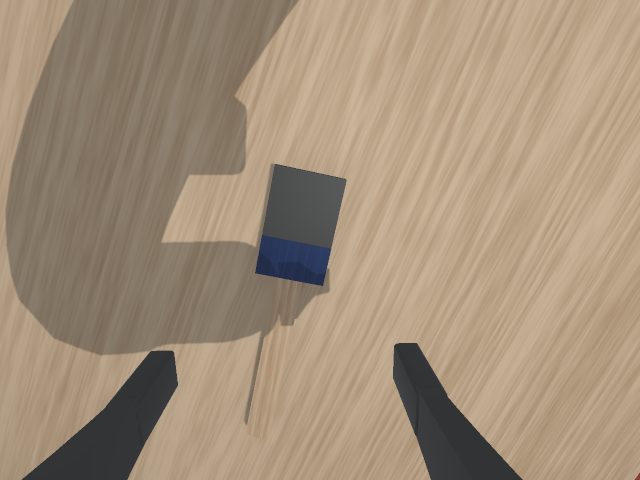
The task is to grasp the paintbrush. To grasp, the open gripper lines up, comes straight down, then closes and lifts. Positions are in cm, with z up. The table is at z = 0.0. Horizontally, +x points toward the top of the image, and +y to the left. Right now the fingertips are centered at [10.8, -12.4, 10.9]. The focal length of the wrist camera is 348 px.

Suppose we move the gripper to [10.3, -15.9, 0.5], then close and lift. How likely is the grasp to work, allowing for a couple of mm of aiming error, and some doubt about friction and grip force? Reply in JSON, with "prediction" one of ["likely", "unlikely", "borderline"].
{"prediction": "unlikely"}
